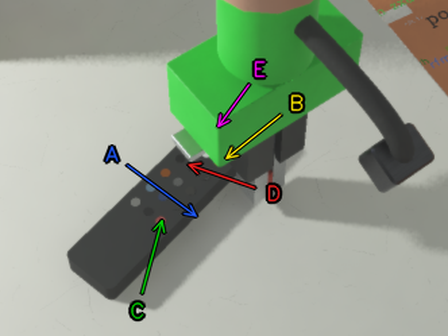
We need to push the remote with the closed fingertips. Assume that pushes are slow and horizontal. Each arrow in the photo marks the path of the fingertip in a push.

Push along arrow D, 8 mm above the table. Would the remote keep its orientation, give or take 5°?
No.
